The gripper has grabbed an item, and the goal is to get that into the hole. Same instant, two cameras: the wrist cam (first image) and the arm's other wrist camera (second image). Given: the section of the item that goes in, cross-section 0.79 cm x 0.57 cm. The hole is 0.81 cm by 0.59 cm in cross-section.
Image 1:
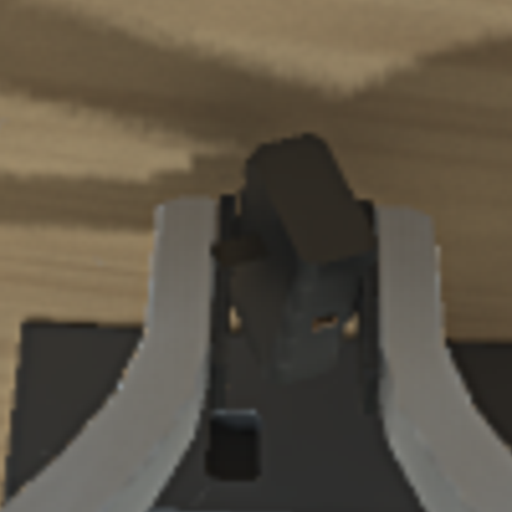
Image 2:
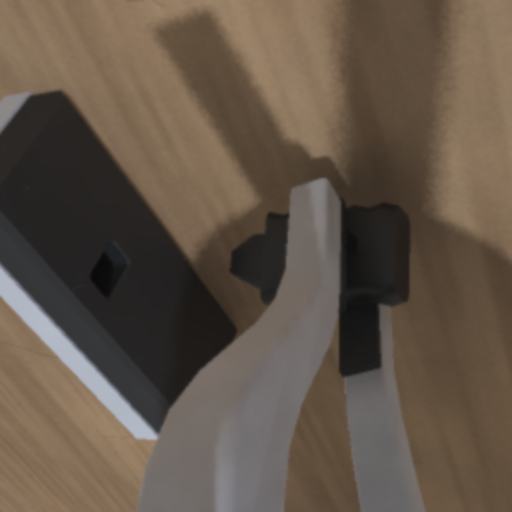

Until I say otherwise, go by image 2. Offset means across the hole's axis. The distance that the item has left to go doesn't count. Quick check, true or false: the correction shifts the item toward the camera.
True
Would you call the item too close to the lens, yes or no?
No
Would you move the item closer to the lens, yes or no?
Yes
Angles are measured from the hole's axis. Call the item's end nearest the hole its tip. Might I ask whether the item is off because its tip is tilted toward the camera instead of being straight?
Yes
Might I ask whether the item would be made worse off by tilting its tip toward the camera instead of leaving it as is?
Yes
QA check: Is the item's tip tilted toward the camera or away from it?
The tip is tilted 8° toward the camera.
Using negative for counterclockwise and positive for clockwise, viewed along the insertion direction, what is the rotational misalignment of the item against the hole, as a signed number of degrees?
-24°
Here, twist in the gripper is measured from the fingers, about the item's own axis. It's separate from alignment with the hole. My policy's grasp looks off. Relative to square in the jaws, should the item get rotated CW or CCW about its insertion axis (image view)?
CW
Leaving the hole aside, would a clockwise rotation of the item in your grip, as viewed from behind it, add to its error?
No
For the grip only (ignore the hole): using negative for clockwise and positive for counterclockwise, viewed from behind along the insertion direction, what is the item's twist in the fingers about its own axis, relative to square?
24°
